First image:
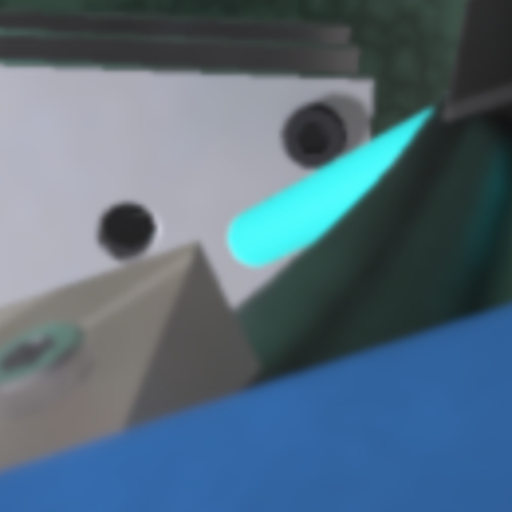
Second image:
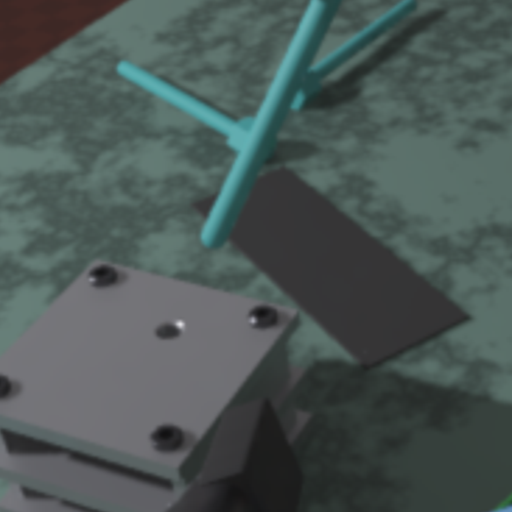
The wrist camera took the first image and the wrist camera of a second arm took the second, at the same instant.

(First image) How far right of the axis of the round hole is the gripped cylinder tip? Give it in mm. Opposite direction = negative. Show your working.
Tip at [246, 242], round hole at [128, 231]
Gap along the axis ≈ 21.1 mm
Pushed straight in, it lands at [241, 185]
Its miss has a component of 113.8 px right
Scale that way ≈ 10.62 px/mm
Offset = 113.8 / 10.62 = 10.7 mm
Answer: 10.7
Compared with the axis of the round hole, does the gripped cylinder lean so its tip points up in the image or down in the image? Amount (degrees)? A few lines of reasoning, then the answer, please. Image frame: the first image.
Tip at [246, 242]
20 mm back along its center line: [346, 190]
If it were straight, that would be at [254, 309]
The difference has a component of 102.3 px up in the image
At about 12.34 px/mm, that's 102.3 / 12.34 = 8.3 mm
Its rear end leans asin(8.3 / 20) = 25° that way, so its tip points down in the image
Answer: 25° down
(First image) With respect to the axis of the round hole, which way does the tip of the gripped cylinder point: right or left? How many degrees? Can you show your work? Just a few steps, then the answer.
Tip at [246, 242]
20 mm back along its center line: [346, 190]
If it were straight, that would be at [254, 309]
The difference has a component of 97.0 px right
At about 12.84 px/mm, that's 97.0 / 12.84 = 7.6 mm
Its rear end leans asin(7.6 / 20) = 22° that way, so its tip points left
Answer: 22° left
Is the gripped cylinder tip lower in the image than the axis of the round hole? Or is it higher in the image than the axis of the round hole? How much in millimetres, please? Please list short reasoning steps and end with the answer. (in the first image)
Tip at [246, 242], round hole at [128, 231]
Gap along the axis ≈ 21.1 mm
Pushed straight in, it lands at [241, 185]
Its miss has a component of 40.1 px up in the image
Scale that way ≈ 10.13 px/mm
Offset = 40.1 / 10.13 = 4.0 mm
Answer: 4.0 mm higher
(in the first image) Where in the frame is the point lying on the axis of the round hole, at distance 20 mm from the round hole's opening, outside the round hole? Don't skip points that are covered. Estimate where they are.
[122, 290]
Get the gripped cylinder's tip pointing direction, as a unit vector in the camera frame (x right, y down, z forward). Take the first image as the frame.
[-0.54, 0.31, 0.78]
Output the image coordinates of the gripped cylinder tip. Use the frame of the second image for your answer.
[209, 247]
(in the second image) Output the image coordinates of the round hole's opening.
[169, 330]
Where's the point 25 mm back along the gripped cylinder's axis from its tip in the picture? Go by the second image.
[261, 137]
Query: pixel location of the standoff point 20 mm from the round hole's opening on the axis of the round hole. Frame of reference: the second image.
[152, 254]
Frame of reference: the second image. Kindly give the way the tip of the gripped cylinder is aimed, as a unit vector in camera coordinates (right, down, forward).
[-0.46, 0.82, 0.35]
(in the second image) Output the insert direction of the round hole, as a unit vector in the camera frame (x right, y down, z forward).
[0.03, 0.75, 0.66]
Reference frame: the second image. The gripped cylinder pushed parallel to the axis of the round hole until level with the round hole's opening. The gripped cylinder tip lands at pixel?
[224, 327]
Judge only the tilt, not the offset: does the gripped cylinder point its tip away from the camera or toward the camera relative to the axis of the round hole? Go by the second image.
Toward
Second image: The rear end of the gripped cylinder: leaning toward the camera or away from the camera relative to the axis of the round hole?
Away
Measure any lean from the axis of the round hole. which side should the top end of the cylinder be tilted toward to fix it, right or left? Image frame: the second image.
left
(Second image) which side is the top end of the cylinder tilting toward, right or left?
right
